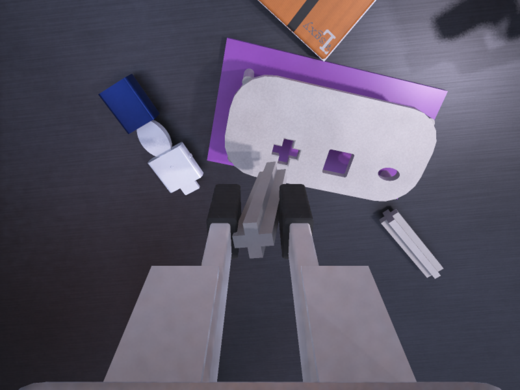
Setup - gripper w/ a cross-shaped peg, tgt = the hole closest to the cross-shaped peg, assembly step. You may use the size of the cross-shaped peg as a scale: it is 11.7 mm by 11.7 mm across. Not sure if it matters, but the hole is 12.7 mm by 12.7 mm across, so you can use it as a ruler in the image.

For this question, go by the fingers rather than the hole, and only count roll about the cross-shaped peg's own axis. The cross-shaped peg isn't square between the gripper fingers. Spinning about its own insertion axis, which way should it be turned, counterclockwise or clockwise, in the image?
clockwise
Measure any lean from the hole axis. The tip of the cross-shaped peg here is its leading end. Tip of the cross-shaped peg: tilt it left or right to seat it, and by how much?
Left by 7°
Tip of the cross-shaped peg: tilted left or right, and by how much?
Right by 7°
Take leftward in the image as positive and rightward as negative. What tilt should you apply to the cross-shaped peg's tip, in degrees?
7°
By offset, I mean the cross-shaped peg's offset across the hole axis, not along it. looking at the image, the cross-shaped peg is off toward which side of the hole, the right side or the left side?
the left side
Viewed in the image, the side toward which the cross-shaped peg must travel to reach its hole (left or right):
Right
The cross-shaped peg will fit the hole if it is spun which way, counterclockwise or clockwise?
clockwise
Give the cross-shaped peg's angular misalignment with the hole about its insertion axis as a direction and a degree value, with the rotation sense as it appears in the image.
anticlockwise 22 deg
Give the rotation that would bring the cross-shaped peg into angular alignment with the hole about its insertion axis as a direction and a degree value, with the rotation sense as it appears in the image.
clockwise 22 deg
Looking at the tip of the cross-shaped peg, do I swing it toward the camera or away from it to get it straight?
Toward
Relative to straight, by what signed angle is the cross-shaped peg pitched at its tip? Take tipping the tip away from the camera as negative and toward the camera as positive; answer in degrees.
-6°
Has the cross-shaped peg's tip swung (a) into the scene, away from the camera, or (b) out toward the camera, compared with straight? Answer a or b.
a
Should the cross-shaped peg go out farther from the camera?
No
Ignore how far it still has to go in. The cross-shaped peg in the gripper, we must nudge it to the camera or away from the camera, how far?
To the camera, 3 mm.
